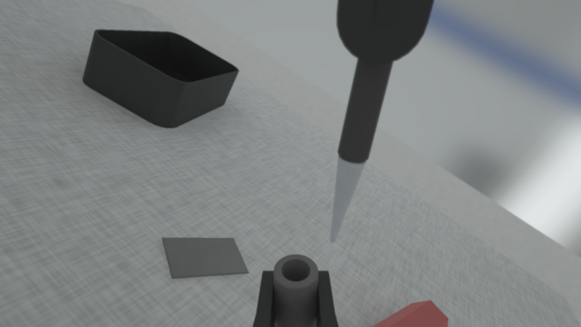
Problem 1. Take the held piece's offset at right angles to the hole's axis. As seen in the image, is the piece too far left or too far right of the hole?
Too far right
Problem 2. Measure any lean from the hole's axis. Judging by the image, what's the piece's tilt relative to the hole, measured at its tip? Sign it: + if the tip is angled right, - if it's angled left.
-8°
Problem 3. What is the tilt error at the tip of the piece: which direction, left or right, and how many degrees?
Left, 8°
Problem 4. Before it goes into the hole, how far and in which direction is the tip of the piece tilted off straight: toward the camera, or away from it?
8° toward the camera
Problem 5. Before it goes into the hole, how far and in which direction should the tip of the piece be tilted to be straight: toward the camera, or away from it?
8° away from the camera
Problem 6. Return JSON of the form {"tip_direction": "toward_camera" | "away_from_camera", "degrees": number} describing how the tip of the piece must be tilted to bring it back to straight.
{"tip_direction": "away_from_camera", "degrees": 8}
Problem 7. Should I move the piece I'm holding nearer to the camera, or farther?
I should move it farther.
